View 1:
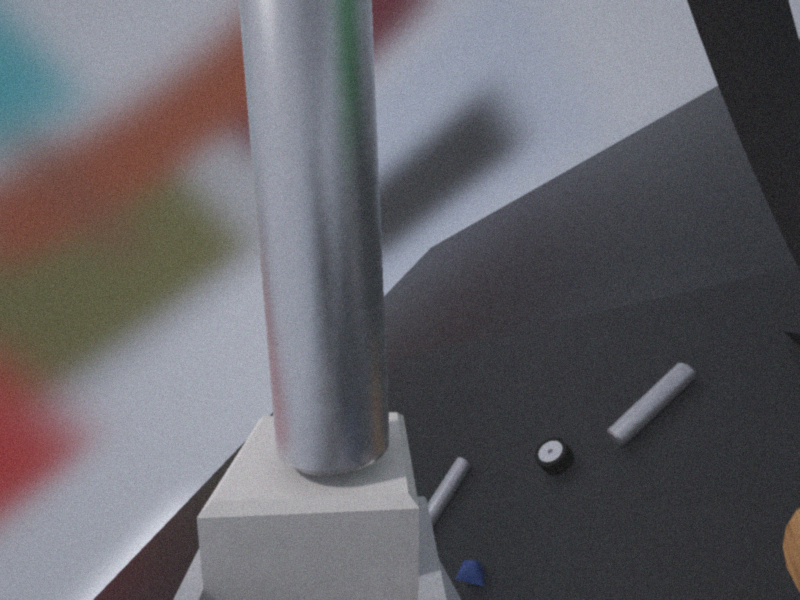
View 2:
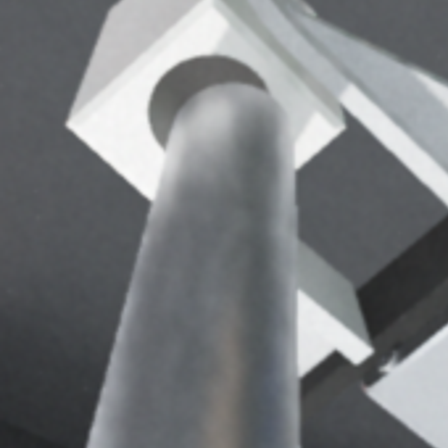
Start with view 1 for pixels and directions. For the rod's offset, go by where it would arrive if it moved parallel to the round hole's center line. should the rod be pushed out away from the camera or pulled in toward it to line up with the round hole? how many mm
pushed out away from the camera, 5.3 mm

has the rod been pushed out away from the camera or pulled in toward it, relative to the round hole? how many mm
pulled in toward the camera, 5.3 mm

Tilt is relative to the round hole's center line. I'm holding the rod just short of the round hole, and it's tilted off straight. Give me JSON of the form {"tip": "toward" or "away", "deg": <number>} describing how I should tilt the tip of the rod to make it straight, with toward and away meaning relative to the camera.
{"tip": "away", "deg": 2}

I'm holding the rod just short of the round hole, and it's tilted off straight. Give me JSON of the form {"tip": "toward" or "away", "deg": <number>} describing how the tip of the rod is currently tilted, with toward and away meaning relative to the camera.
{"tip": "toward", "deg": 2}

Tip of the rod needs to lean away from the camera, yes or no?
Yes

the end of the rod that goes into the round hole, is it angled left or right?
right

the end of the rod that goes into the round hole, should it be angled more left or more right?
left

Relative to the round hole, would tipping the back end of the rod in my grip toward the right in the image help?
Yes
